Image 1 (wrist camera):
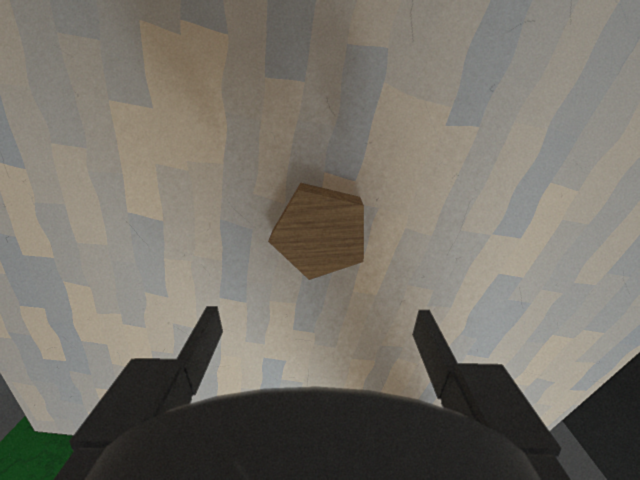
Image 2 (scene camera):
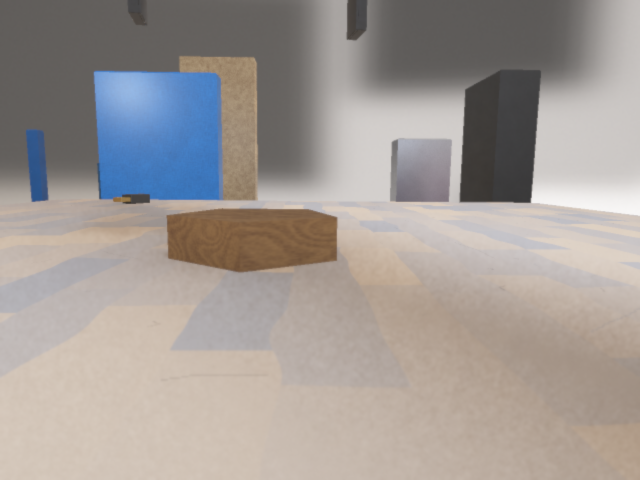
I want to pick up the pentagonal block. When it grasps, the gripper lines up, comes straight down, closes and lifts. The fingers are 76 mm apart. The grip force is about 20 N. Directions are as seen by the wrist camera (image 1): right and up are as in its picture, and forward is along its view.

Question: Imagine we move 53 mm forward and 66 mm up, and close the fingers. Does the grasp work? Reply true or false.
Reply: false

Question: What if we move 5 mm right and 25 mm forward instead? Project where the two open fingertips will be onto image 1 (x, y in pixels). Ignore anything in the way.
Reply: (250, 303) and (405, 305)

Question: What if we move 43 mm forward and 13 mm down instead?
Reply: (250, 317) and (386, 320)
